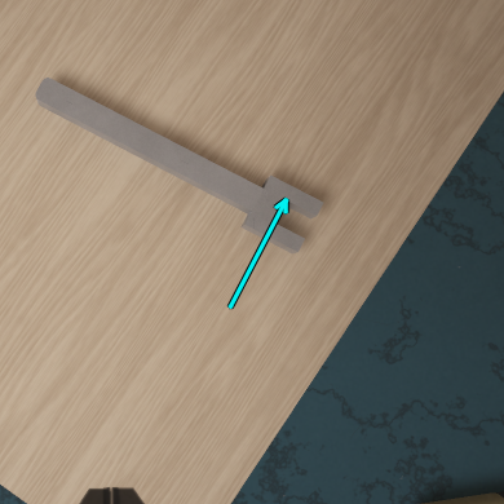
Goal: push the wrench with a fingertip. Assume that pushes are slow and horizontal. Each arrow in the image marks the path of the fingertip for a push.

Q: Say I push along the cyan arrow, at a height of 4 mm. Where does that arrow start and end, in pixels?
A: From (230, 306) to (285, 200)

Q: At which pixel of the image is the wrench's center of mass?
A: (184, 164)

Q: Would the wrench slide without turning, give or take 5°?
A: No
